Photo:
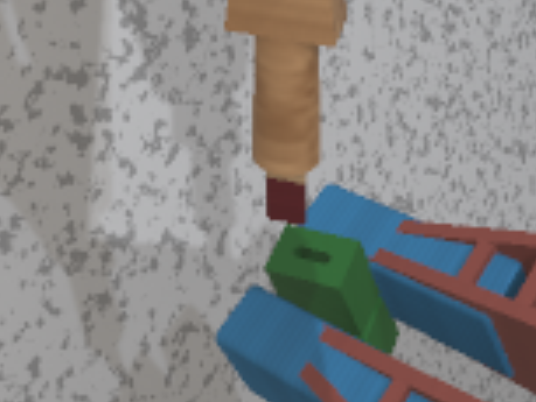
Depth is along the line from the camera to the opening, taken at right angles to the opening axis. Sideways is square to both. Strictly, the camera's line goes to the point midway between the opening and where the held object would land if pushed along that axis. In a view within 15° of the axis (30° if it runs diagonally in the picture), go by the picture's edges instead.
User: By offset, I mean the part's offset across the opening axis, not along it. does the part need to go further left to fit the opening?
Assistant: no
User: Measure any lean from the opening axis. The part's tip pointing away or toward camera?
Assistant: toward
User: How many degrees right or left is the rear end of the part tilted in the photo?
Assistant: 19° right.
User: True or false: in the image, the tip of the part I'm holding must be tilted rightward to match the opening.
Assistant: True
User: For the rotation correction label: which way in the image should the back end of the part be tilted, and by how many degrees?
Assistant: Left, 19°
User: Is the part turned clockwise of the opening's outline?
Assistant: No.
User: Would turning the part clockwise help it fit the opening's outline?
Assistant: Yes.
